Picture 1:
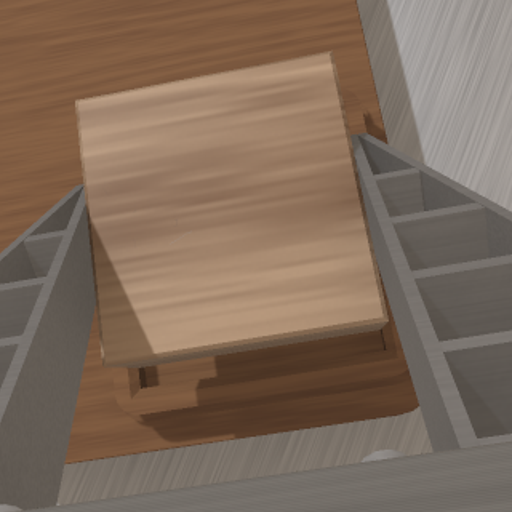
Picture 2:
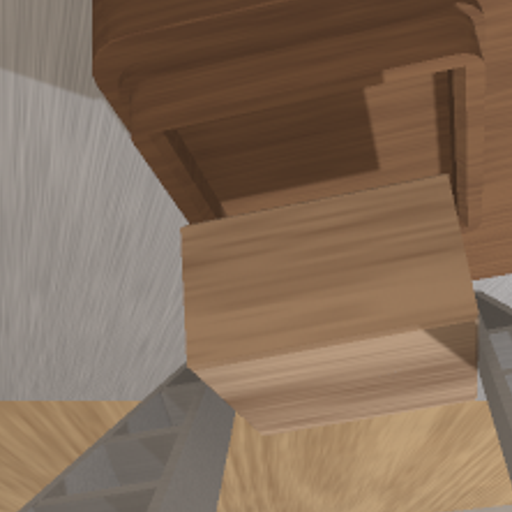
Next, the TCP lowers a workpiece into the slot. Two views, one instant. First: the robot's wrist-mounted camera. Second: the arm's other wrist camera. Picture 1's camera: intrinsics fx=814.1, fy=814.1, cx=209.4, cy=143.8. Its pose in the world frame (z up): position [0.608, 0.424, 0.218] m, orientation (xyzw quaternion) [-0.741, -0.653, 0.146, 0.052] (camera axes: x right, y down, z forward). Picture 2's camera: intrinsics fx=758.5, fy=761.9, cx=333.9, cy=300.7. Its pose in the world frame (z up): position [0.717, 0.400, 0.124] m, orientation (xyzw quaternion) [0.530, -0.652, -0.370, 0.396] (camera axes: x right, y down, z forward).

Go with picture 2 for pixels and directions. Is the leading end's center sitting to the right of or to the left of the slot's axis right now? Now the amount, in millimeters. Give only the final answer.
left, 1.5 mm
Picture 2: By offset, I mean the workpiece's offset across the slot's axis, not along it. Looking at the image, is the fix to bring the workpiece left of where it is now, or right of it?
The fix is to bring it right.
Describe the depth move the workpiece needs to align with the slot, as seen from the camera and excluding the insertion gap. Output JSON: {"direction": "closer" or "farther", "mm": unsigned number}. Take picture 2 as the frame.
{"direction": "closer", "mm": 0.8}
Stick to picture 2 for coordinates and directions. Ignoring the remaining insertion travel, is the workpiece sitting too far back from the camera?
Yes.
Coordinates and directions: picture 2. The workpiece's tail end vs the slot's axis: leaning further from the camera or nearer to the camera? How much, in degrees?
0°
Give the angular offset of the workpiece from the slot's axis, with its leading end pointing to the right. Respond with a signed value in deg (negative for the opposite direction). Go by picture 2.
0
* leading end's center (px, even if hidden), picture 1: (239, 229)
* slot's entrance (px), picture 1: (241, 246)
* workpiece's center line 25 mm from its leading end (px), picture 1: (223, 206)
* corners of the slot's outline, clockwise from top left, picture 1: (111, 153), (338, 110), (386, 350), (138, 388)
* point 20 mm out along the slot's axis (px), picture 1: (230, 231)
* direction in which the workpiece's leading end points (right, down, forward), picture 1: [0.15, 0.27, 0.95]
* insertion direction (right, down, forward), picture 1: [0.15, 0.27, 0.95]
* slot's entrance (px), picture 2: (330, 187)
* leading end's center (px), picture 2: (333, 258)
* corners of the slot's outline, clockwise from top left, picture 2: (161, 138), (454, 75), (459, 224), (242, 266)
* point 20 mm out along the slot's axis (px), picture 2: (342, 269)
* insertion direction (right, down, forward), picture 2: [-0.12, -0.90, 0.41]
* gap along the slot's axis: 16.7 mm
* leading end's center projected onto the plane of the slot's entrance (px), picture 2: (324, 190)
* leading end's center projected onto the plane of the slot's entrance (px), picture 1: (247, 242)
